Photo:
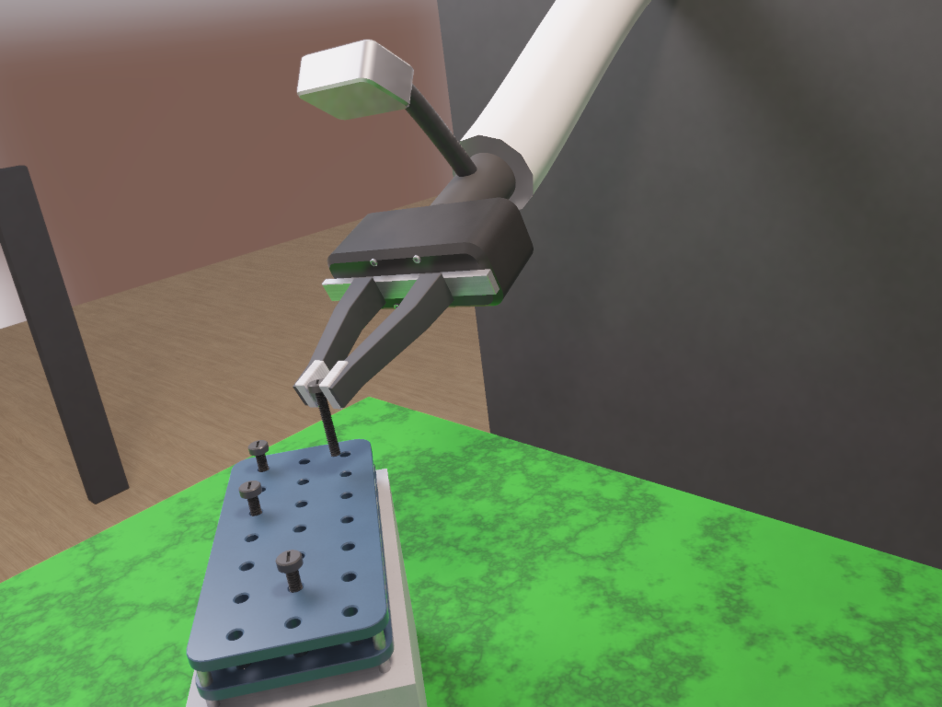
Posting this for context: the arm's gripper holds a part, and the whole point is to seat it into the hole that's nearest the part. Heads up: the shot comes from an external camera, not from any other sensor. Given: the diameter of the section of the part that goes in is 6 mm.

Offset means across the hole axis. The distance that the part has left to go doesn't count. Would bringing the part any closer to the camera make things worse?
No
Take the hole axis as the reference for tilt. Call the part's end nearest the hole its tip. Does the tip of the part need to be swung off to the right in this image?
No.
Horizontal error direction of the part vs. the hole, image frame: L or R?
L
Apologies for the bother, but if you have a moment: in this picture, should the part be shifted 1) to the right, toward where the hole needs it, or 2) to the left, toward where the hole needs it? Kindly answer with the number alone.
1
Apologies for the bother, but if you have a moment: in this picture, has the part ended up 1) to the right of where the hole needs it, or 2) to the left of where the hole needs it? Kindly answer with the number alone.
2
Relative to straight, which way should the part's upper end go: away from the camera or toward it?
Its upper end should go toward the camera.
